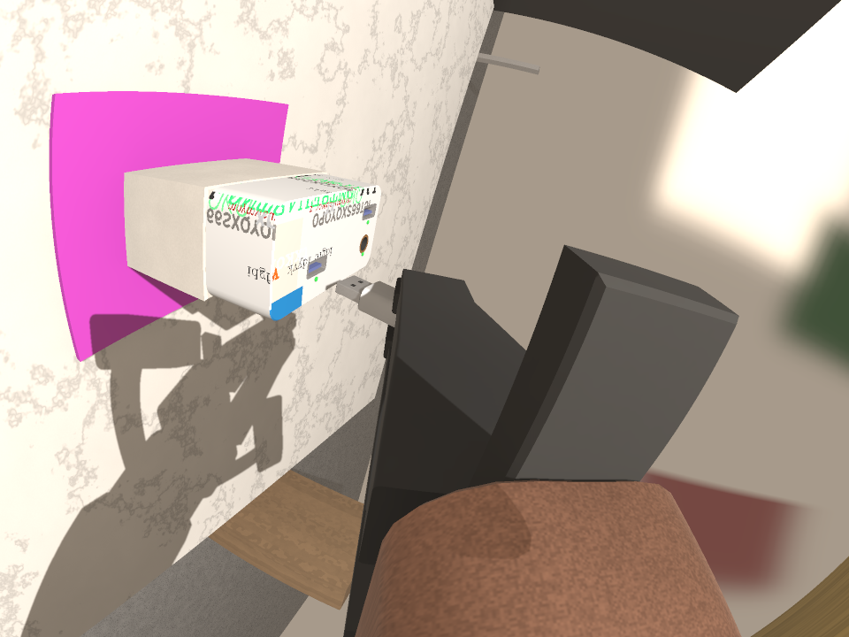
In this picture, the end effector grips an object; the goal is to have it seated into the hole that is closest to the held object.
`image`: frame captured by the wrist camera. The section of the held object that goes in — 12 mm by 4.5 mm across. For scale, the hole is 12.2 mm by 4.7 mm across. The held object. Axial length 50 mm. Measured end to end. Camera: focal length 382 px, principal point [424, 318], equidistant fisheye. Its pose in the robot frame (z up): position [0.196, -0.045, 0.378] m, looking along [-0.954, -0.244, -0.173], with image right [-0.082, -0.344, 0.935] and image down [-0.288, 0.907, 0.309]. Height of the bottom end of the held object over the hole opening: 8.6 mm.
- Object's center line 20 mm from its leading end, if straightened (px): [389, 297]
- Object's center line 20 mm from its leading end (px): [386, 302]
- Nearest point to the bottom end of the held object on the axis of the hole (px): [336, 272]

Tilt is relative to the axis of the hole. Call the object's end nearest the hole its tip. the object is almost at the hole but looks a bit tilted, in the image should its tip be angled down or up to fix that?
its tip should be angled down.

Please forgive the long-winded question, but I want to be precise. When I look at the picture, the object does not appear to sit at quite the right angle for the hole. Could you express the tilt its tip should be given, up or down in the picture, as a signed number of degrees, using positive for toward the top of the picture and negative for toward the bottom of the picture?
-6.5°
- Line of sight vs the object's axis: 61.7°
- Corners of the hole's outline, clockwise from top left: [309, 265], [325, 257], [324, 268], [307, 276]
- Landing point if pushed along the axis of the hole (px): [326, 277]
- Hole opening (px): [317, 266]

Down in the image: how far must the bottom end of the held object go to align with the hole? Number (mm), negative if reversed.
-3.0

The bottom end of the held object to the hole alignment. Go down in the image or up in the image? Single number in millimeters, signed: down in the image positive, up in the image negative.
-3.0

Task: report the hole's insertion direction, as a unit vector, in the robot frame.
[0.00, 0.00, -1.00]
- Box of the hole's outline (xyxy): [307, 257, 325, 276]

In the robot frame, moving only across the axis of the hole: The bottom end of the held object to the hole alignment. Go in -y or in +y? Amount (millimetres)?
+y, 0.2 mm
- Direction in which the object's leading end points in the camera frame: [-0.87, -0.41, 0.26]
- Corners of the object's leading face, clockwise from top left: [336, 282], [353, 274], [351, 284], [334, 292]
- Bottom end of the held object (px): [344, 283]

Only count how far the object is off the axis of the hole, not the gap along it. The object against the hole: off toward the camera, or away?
away

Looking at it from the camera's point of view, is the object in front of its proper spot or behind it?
behind

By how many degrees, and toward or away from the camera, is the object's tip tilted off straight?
5.6 degrees, away from the camera.

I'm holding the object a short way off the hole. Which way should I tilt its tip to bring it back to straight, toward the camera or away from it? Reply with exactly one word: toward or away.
toward

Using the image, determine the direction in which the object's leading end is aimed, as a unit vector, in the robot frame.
[-0.06, -0.14, -0.99]
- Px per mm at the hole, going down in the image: 2.6

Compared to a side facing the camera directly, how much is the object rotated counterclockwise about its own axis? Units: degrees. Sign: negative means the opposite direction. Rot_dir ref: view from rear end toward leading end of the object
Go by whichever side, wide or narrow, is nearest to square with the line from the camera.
28.2
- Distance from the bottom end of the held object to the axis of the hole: 11.3 mm
